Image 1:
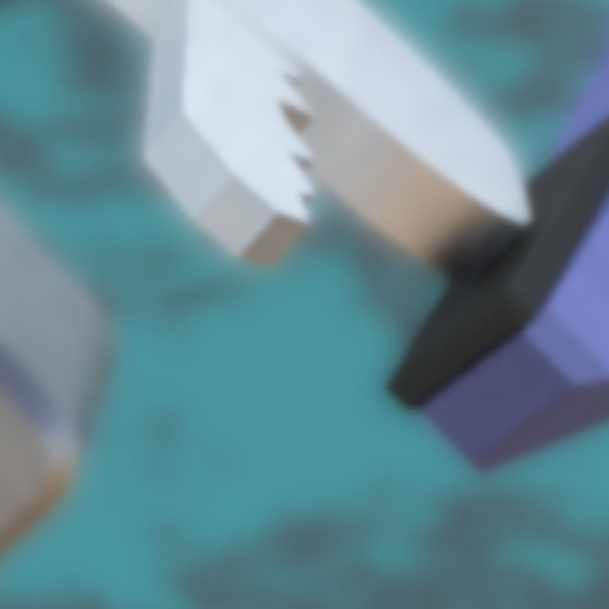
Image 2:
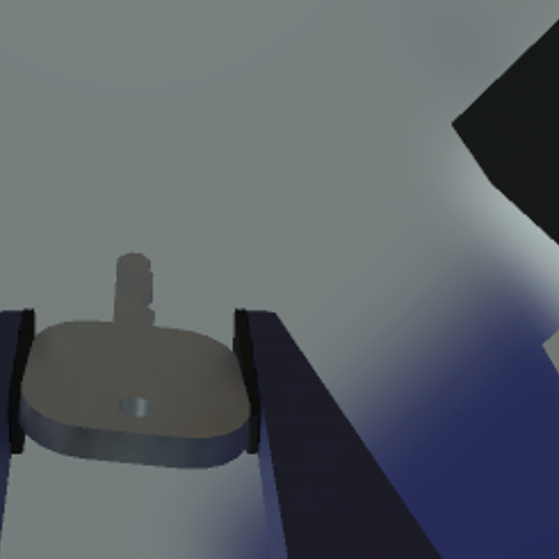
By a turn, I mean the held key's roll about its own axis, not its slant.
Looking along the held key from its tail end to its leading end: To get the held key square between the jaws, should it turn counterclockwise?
Yes

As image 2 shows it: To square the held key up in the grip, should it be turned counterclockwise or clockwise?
Counterclockwise

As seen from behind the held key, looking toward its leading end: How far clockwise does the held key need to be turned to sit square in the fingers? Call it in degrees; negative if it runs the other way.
-5

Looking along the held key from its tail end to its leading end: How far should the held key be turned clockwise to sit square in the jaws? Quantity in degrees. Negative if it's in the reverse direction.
-5
